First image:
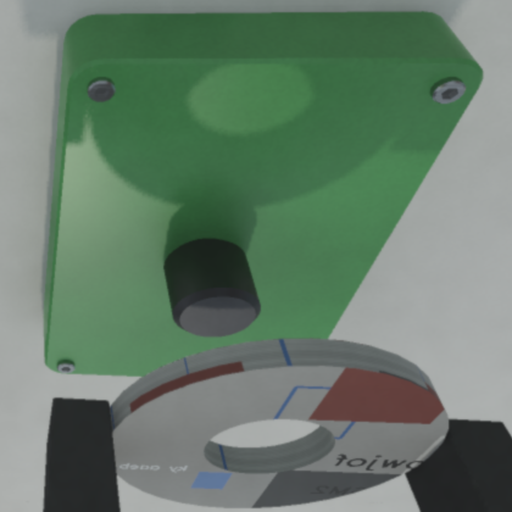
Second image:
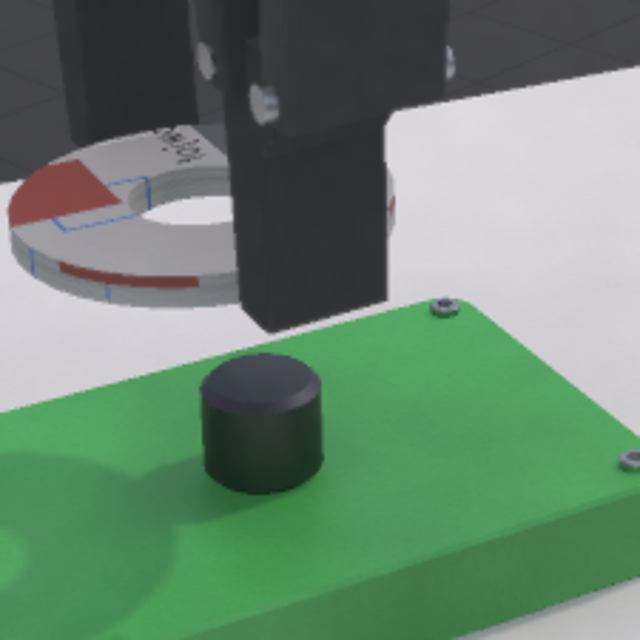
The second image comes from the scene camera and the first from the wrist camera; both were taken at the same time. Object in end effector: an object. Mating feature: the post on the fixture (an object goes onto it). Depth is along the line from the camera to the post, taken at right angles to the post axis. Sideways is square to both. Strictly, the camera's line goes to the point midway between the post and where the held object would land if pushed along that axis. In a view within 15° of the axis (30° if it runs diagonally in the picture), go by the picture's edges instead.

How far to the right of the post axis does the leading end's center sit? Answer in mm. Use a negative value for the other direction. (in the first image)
2.8

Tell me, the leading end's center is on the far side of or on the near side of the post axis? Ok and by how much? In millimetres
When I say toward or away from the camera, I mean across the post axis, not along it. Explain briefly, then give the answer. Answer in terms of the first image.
The first image: leading end at [260, 421], post at [217, 317]
The second image: leading end at [204, 226], post at [260, 377]
Let g be the gap along the axis, d the offset away from the first image's camera, and s the offset to the right in the first image
s ≈ 2.8 mm
In the first image it looks 17.2 mm out along the axis: 0.84 g + 0.54 d - 0.01 s = 17.2
In the second image it looks -6.4 mm across the axis (right is positive): 0.73 d - 0.69 s = -6.4
Solving: g = 24.4 mm, d = -6.1 mm
Answer: 6.1 mm to the near side

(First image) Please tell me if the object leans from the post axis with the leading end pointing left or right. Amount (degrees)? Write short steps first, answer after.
Leading end at [260, 421]
10 mm back along its center line: [278, 483]
If it were straight, that would be at [276, 483]
The difference has a component of 2.0 px right
At about 6.99 px/mm, that's 2.0 / 6.99 = 0.3 mm
Its tail end leans asin(0.3 / 10) = 2° that way, so its leading end points left
Answer: 2 degrees left

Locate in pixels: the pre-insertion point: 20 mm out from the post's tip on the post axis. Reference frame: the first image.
[240, 415]

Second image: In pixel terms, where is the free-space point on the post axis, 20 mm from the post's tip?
[254, 245]

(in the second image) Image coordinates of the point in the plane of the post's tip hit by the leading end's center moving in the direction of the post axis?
[213, 387]

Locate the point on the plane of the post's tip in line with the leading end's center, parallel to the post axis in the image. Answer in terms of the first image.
[228, 298]

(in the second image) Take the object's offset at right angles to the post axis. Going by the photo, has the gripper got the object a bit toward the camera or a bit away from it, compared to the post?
A bit toward the camera, 2.0 mm.

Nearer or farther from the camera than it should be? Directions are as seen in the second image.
nearer
